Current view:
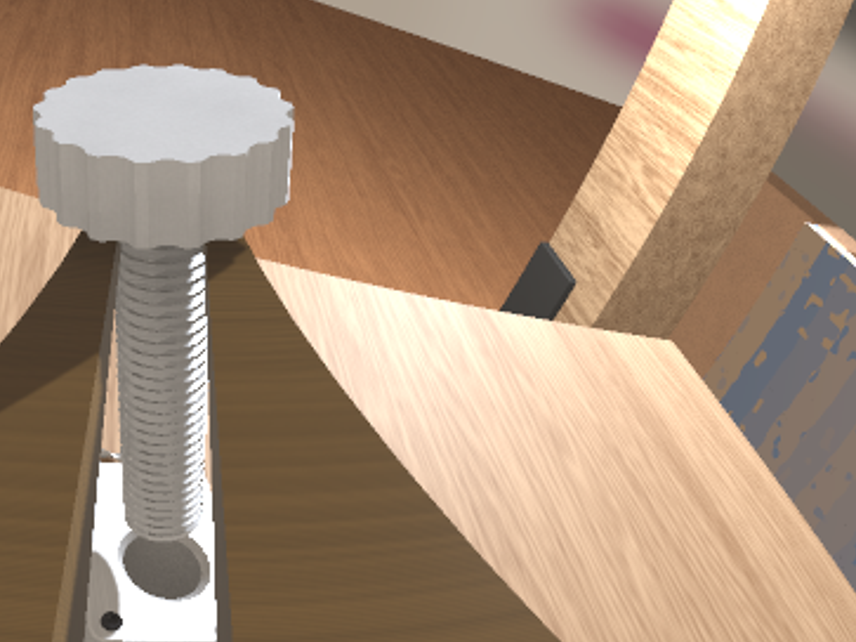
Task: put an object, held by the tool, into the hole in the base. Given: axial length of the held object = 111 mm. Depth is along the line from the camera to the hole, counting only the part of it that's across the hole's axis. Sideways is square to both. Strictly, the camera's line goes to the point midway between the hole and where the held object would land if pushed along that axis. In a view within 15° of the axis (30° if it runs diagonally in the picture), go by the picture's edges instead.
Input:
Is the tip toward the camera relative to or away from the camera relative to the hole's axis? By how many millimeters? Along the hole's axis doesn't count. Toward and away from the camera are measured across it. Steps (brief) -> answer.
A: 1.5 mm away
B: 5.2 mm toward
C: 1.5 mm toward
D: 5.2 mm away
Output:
Tip at (163, 514), hole at (164, 562)
Gap along the axis ≈ 10.3 mm
Pushed straight in, it lands at (149, 536)
Its miss has a component of 15.1 px away from the camera
Scale that way ≈ 2.91 px/mm
Offset = 15.1 / 2.91 = 5.2 mm
Answer: D
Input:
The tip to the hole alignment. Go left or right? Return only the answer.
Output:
right
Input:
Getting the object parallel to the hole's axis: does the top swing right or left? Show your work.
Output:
Tip at (163, 514)
50 mm back along its center line: (162, 366)
If it were straight, that would be at (238, 381)
The difference has a component of 72.3 px left
At about 4.62 px/mm, that's 72.3 / 4.62 = 15.6 mm
Its top leans asin(15.6 / 50) = 18° that way, so its tip points right
Answer: right
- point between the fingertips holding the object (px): (163, 191)
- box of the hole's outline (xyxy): [125, 530, 203, 595]
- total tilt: 19 deg
